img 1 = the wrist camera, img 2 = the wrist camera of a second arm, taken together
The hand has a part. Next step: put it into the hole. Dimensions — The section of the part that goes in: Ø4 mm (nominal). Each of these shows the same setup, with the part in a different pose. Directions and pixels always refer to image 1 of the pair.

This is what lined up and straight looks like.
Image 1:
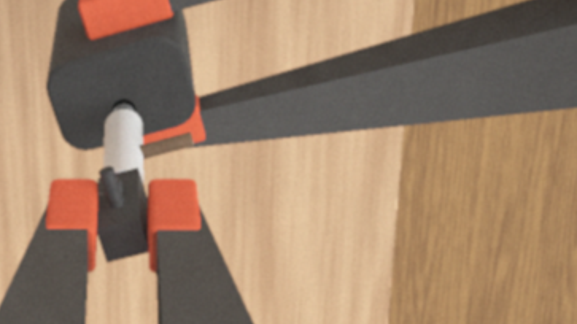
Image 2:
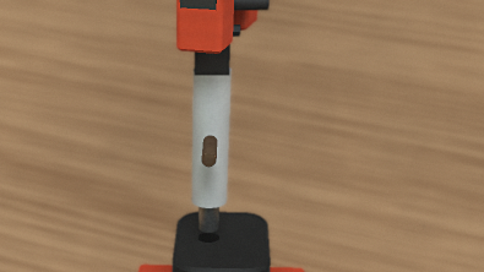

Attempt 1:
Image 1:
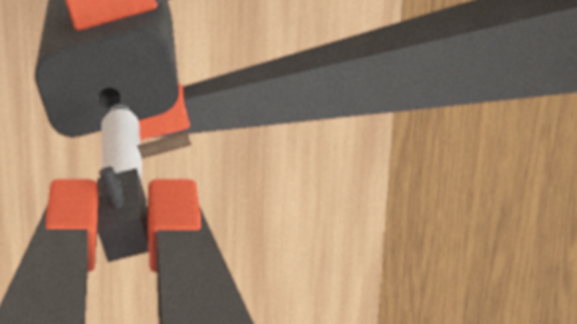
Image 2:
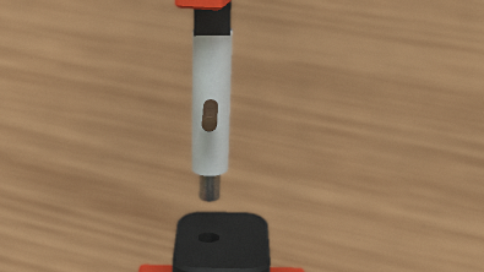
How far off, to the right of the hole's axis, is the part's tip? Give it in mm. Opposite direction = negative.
+2.0
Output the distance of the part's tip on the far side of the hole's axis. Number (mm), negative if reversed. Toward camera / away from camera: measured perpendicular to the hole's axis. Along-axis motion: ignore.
-0.7
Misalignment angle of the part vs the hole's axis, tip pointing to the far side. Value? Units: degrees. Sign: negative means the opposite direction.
+0.1
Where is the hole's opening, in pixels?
(109, 97)
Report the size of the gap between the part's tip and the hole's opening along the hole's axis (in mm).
9.3 mm

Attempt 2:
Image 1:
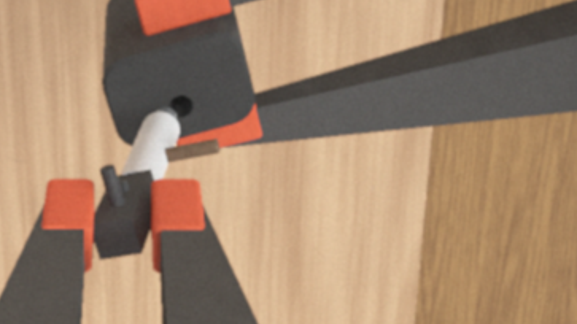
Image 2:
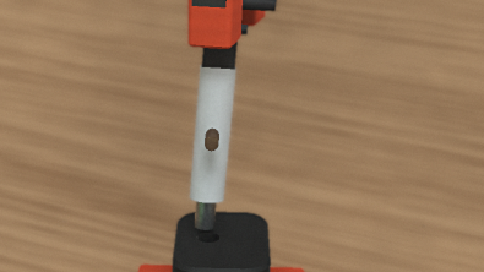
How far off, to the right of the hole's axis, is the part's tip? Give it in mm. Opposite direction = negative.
-2.9
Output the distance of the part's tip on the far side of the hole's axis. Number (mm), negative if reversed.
+1.5
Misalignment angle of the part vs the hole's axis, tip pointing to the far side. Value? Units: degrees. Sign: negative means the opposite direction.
+1.8
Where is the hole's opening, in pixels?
(181, 106)
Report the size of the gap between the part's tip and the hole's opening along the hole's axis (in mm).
0.7 mm

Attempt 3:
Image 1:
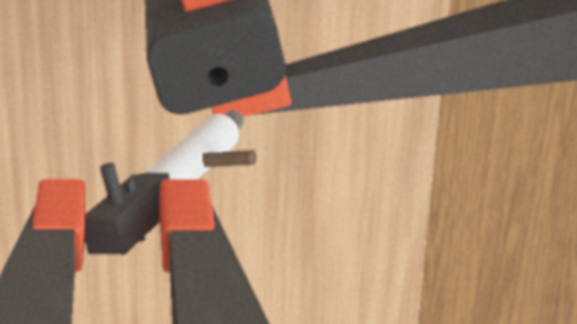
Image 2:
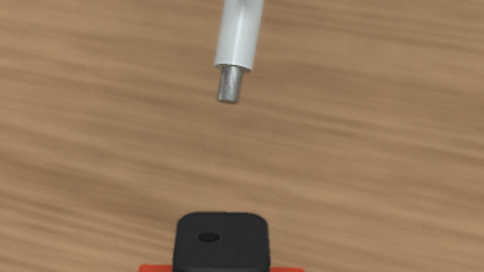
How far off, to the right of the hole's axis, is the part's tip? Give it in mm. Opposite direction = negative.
+1.6
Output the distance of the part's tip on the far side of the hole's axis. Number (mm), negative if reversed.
-2.9
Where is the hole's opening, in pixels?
(218, 76)
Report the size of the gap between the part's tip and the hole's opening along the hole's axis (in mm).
27.5 mm
